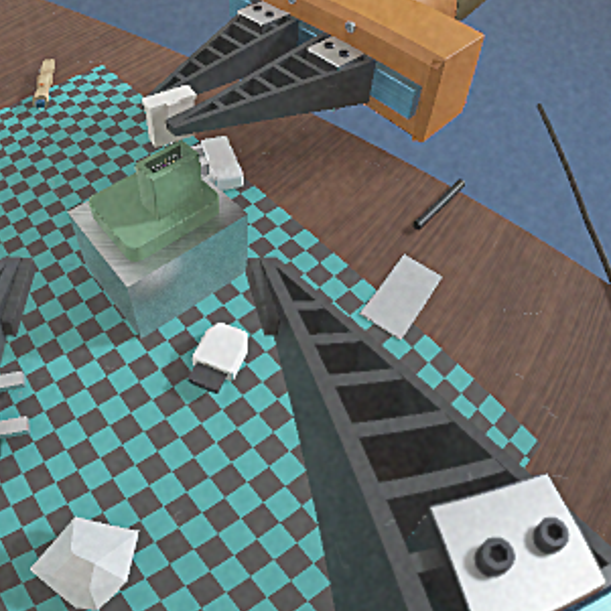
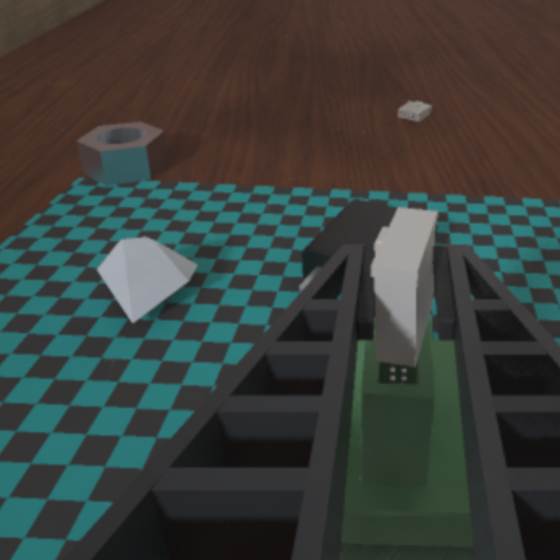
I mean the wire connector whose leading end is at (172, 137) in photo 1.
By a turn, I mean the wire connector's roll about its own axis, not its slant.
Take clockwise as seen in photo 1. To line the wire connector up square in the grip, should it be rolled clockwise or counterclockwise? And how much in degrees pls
Counterclockwise, 12 degrees

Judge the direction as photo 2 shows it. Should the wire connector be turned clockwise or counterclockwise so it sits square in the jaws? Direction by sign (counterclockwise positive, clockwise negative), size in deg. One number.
12
